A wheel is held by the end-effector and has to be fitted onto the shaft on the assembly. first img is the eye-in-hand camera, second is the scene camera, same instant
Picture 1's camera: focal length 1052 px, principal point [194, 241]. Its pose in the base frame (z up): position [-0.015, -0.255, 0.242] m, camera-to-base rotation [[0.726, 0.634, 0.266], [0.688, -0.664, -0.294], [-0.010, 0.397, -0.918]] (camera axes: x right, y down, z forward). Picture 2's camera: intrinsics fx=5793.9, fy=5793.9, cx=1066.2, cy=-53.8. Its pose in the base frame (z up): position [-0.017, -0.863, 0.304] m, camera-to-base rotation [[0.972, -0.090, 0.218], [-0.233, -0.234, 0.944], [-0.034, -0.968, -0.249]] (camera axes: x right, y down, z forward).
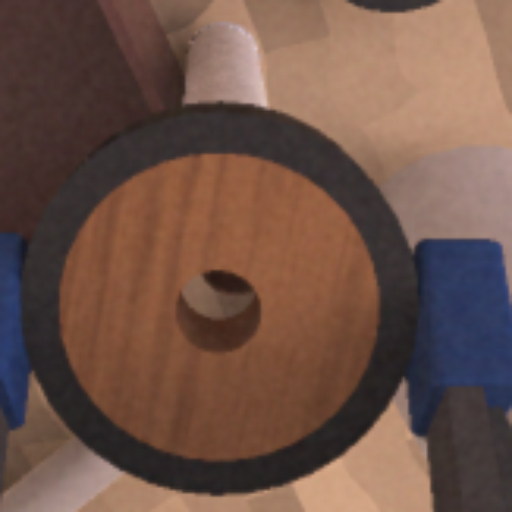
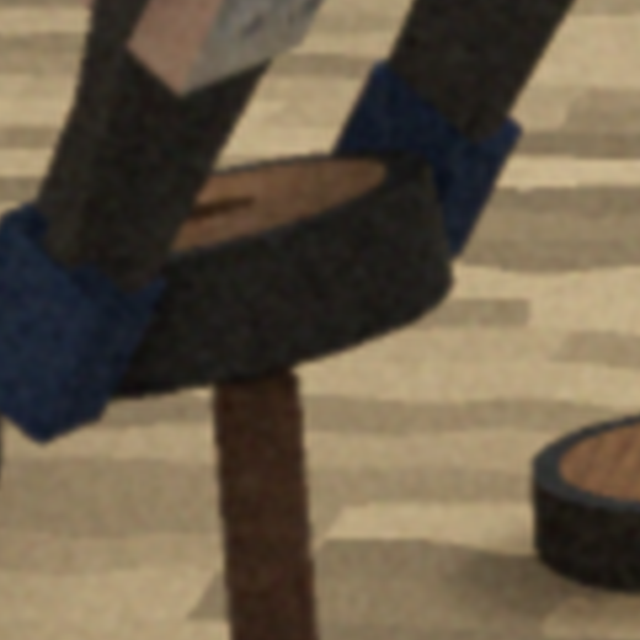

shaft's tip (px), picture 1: [235, 267]
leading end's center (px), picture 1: [218, 281]
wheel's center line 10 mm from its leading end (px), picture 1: [218, 303]
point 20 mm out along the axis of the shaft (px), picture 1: [239, 341]
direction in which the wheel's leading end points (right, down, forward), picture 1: [0.03, -0.22, 0.97]
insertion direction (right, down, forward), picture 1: [0.01, -0.40, 0.92]
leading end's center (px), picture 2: [236, 336]
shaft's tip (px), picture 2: [254, 372]
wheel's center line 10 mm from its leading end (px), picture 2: [215, 242]
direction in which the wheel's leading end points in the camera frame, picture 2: [0.19, 0.97, 0.16]
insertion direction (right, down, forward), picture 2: [0.03, 0.97, 0.25]
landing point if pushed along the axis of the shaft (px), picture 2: [239, 378]
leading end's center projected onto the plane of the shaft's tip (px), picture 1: [218, 266]

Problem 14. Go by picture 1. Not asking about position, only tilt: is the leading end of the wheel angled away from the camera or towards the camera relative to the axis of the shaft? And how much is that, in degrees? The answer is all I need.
10° away

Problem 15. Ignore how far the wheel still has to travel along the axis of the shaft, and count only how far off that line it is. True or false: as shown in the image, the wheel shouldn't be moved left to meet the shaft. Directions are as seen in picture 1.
True

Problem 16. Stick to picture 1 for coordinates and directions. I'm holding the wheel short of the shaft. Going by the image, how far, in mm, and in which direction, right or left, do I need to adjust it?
2.2 mm, right

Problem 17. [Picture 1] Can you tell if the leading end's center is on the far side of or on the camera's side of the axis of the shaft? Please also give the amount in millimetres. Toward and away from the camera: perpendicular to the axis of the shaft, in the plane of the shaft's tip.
0.2 mm to the camera's side

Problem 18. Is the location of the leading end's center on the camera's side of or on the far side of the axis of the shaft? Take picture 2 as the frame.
camera's side

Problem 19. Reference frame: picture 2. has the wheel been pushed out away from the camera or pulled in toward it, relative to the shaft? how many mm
pulled in toward the camera, 1.5 mm
